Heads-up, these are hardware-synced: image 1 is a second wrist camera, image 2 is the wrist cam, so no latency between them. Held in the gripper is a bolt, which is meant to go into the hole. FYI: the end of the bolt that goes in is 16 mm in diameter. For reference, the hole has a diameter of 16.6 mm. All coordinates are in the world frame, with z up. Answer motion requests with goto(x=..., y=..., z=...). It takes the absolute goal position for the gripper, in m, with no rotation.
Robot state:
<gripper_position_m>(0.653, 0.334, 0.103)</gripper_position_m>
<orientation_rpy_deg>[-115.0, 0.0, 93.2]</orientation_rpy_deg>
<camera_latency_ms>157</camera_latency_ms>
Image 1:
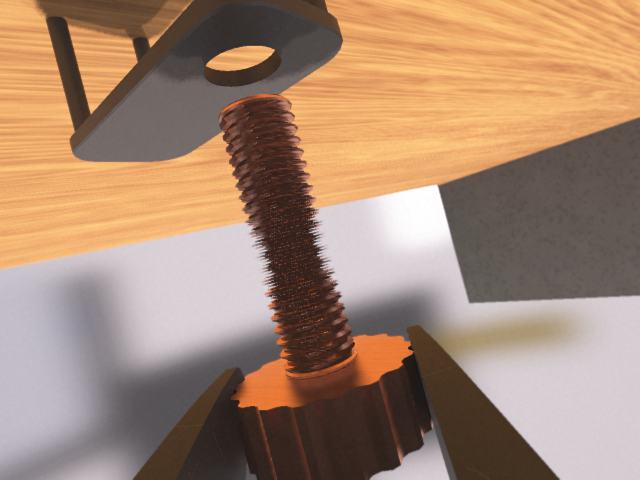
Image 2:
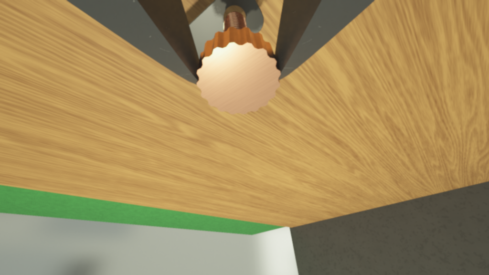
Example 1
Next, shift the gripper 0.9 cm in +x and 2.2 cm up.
goto(x=0.662, y=0.334, z=0.125)
